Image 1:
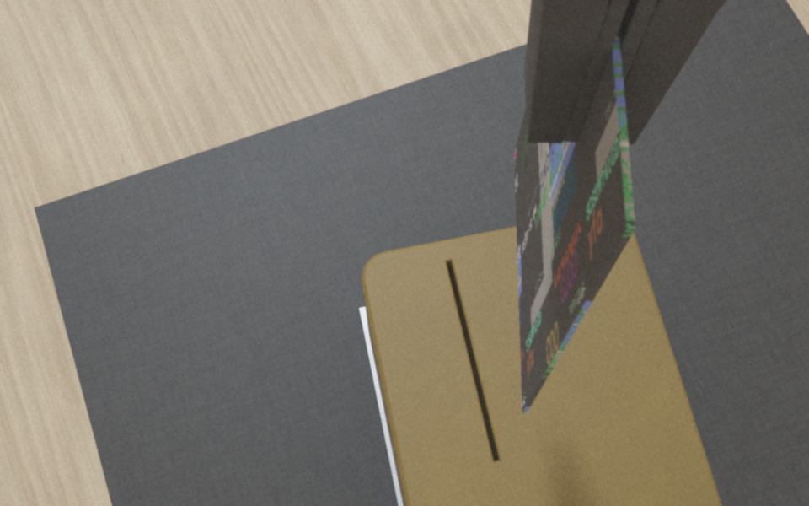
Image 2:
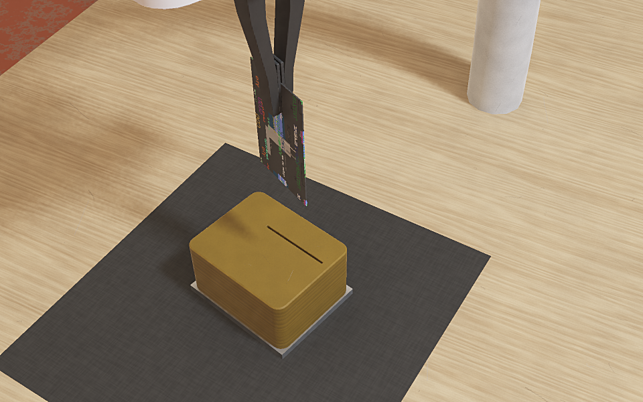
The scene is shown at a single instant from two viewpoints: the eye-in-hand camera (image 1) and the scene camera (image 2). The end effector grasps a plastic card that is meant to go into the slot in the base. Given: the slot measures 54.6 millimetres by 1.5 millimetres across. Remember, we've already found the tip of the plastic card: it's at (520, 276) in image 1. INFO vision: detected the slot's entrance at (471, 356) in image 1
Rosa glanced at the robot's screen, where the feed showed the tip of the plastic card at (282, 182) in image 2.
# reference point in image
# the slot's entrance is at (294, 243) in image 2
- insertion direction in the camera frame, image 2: [0.01, 0.70, 0.71]
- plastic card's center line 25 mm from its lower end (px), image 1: (537, 225)
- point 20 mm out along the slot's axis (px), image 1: (477, 334)
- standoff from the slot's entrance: 0.0634 m
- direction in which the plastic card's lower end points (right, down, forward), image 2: [0.02, 0.70, 0.72]
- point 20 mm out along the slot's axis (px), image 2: (293, 224)
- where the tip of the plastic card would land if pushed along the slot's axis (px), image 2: (286, 246)

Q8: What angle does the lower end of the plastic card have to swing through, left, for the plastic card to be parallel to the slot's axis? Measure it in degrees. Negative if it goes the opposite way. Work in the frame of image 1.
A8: -1
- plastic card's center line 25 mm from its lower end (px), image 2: (280, 155)
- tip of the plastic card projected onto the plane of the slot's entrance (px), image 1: (492, 362)

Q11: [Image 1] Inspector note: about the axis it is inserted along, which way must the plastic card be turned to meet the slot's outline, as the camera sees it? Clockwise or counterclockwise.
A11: counterclockwise

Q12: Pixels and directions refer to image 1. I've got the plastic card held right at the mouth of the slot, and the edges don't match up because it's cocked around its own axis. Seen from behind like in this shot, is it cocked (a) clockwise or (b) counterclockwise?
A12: a

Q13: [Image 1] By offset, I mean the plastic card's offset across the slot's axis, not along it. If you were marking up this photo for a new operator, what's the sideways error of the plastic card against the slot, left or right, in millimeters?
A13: Right, 5.6 mm

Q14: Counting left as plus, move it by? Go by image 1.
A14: 5.6 mm
